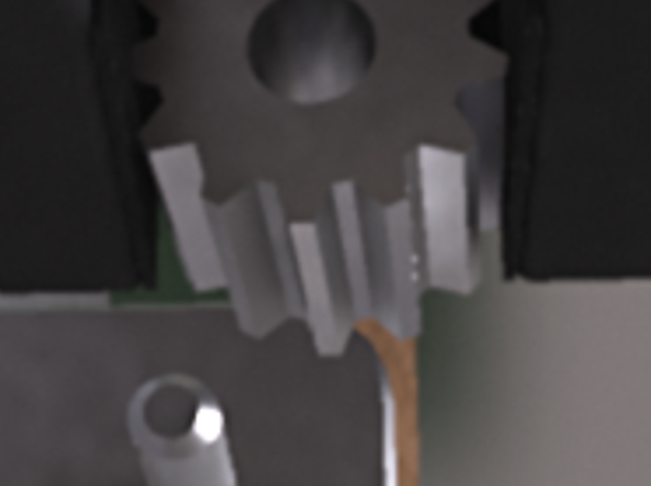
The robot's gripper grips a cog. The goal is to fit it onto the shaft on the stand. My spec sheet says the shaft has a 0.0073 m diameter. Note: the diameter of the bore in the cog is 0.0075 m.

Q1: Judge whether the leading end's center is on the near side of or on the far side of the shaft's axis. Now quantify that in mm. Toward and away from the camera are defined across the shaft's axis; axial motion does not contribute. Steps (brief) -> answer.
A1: Leading end at [337, 195], shaft at [171, 411]
Gap along the axis ≈ 31.1 mm
Pushed straight on, it lands at [344, 360]
Its miss has a component of 23.0 px to the far side
Scale that way ≈ 11.78 px/mm
Offset = 23.0 / 11.78 = 2.0 mm
Answer: Far side, 2.0 mm
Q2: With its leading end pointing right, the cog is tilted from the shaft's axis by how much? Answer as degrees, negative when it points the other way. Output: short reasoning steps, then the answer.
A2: Leading end at [337, 195]
20 mm back along its center line: [311, 46]
If it were straight, that would be at [330, 48]
The difference has a component of 18.1 px left
At about 17.36 px/mm, that's 18.1 / 17.36 = 1.0 mm
Its tail end leans asin(1.0 / 20) = 3° that way, so its leading end points right
Answer: 3
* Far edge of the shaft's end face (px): [167, 384]
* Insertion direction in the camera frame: [0.01, 0.33, 0.94]
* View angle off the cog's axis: 26°
